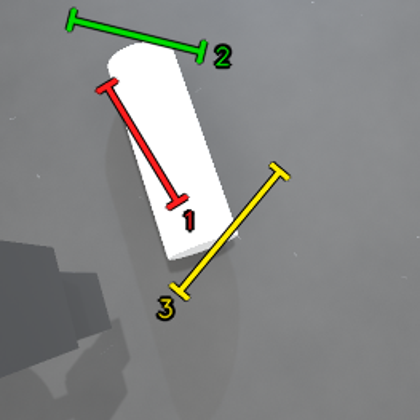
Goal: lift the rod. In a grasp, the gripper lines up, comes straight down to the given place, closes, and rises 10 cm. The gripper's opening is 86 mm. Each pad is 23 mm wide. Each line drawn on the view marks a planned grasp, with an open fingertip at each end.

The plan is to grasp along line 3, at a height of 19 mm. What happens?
It slips out as the fingers close.
